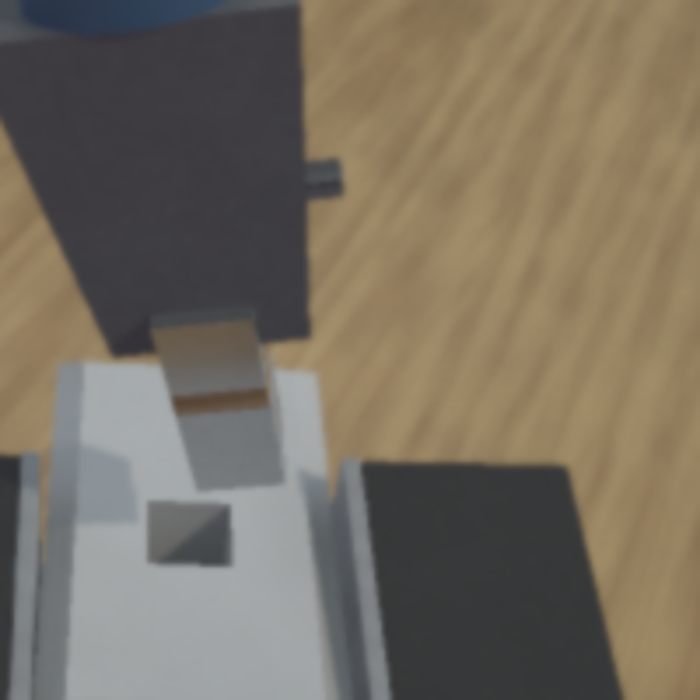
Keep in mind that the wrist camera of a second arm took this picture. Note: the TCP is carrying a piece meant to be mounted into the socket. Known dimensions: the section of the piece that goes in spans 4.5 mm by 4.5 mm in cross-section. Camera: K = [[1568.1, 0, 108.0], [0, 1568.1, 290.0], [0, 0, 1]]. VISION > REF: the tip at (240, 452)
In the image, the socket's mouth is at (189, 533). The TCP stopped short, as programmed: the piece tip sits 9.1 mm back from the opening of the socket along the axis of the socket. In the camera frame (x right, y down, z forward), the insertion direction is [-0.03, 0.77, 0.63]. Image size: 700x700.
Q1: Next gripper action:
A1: Swing the piece's tail end 11 degrees right and 13 degrees to the far side, pivoting on its tip. Move the piece 2.3 mm left and 2.4 mm to the far side. Then push it straight in.
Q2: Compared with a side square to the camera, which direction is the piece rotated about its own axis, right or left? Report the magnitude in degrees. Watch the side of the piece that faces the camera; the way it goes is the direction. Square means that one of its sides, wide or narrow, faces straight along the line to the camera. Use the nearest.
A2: Left, 10 degrees
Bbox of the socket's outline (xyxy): [147, 500, 233, 567]
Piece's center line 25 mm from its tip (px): (158, 106)
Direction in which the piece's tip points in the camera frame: [0.19, 0.62, 0.76]
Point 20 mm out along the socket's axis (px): (215, 252)
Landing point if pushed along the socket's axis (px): (226, 570)
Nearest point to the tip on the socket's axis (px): (200, 416)
